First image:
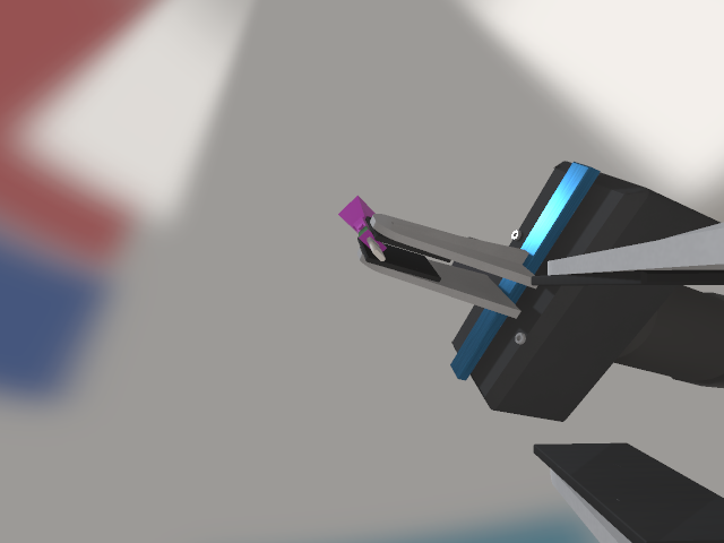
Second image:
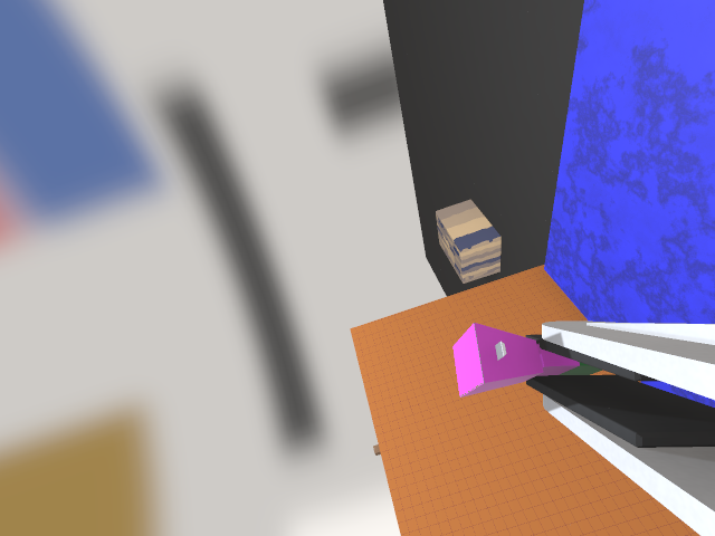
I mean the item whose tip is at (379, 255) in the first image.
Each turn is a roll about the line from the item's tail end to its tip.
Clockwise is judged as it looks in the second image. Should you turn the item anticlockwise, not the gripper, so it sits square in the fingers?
No
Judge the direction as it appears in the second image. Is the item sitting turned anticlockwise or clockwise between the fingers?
Anticlockwise
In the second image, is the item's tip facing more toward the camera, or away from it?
Away
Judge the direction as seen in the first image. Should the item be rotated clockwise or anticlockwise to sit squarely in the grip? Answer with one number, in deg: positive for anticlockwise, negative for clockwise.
26
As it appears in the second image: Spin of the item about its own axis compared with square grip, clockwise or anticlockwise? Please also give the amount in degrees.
Anticlockwise, 26 deg
